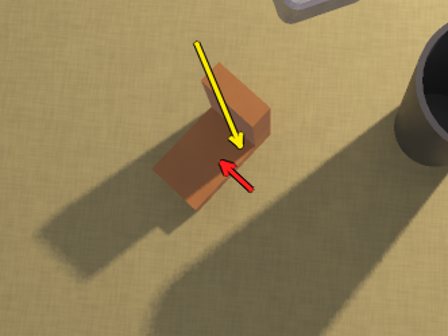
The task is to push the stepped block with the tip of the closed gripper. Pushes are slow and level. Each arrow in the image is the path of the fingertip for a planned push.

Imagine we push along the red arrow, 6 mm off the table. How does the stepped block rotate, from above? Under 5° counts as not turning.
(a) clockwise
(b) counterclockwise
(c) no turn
a
